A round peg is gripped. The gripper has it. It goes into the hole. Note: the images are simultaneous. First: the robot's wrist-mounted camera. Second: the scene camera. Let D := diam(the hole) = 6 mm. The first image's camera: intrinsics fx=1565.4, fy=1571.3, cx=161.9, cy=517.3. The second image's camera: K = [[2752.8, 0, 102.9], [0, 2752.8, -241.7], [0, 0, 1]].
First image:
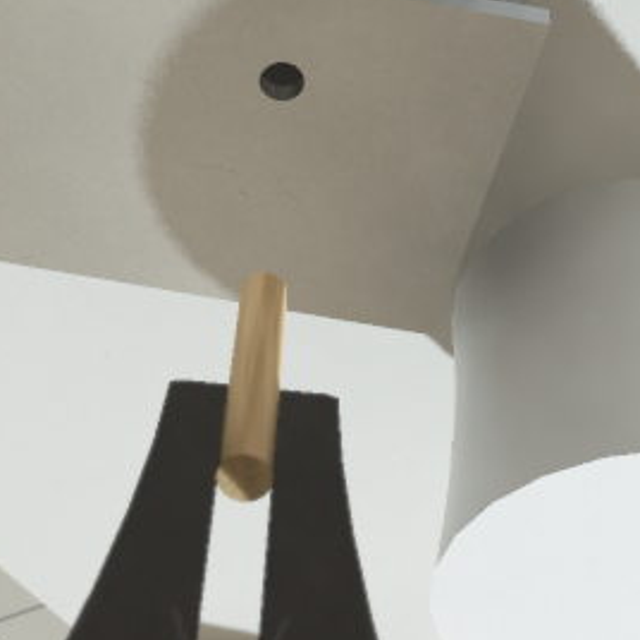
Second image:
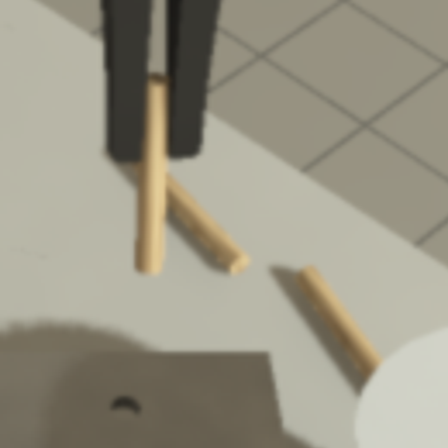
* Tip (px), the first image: (263, 293)
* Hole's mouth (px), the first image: (281, 81)
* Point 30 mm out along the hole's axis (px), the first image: (269, 229)
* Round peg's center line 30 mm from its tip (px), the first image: (250, 425)
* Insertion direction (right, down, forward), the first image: [0.10, -0.77, 0.63]
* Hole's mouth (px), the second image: (125, 407)
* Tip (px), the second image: (148, 267)
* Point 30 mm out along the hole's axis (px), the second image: (141, 302)
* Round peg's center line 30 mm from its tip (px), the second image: (153, 126)
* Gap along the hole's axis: 40.4 mm
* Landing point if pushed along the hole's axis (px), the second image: (126, 410)
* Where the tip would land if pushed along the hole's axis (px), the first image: (281, 86)
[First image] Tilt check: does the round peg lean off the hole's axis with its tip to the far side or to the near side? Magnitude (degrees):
Far side, 16 degrees
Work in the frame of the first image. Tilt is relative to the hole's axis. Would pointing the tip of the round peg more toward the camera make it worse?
No
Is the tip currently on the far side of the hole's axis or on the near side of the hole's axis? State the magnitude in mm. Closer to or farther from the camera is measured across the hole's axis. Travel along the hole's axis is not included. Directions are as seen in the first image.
Far side, 0.8 mm
